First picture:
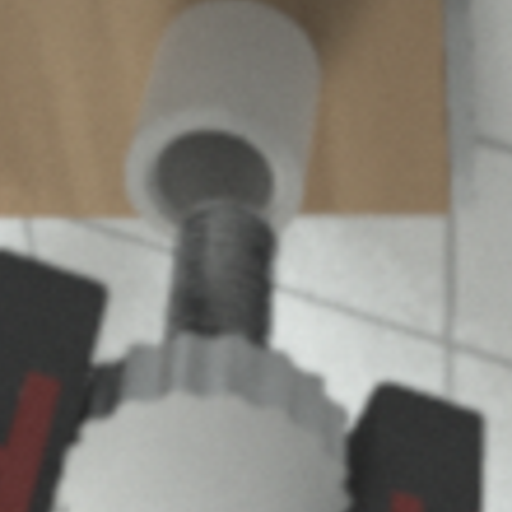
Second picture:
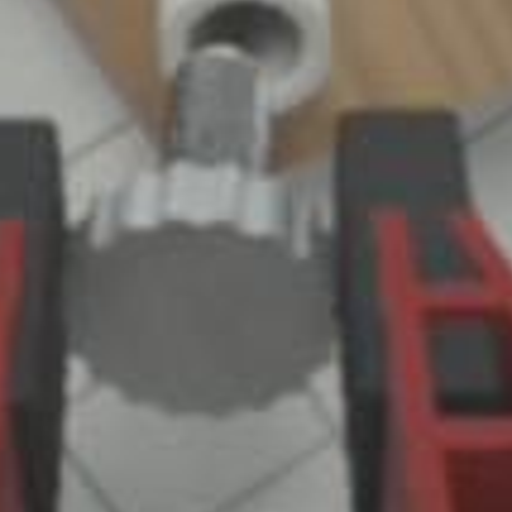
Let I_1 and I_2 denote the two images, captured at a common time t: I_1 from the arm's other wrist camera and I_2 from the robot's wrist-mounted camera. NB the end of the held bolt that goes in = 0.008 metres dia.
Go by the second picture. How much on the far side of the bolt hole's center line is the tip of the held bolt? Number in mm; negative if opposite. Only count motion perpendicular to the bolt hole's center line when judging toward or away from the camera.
-1
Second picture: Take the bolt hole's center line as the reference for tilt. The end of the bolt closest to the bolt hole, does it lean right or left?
It leans right.
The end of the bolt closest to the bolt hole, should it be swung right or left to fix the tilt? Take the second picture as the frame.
It should be swung left.
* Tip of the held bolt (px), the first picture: (226, 238)
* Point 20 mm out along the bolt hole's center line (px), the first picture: (175, 360)
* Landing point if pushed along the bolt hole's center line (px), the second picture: (220, 46)
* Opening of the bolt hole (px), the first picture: (213, 184)
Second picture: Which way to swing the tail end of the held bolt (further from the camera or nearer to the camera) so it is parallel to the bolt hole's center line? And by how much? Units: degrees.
0°
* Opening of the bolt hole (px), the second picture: (245, 52)
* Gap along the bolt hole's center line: 5 mm
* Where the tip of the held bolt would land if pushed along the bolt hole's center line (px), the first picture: (235, 199)
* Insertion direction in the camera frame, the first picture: [0.06, -0.71, 0.70]
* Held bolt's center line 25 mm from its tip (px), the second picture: (198, 316)
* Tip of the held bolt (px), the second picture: (221, 85)
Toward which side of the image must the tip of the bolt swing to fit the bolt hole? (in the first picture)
Right
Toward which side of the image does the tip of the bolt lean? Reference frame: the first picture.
Left
